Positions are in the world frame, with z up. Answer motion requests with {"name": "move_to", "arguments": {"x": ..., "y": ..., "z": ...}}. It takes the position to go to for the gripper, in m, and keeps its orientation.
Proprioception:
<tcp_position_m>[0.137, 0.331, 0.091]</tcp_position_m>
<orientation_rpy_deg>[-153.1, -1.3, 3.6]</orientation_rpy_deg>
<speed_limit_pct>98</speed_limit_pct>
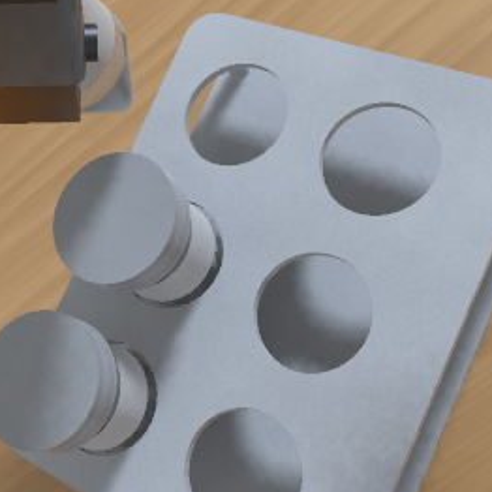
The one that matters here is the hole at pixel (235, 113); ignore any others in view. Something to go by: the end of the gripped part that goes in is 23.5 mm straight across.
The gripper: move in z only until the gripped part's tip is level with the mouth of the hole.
{"name": "move_to", "arguments": {"x": 0.137, "y": 0.331, "z": 0.064}}
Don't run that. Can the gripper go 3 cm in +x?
{"name": "move_to", "arguments": {"x": 0.167, "y": 0.331, "z": 0.091}}
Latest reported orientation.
[-153.1, -1.3, 3.6]
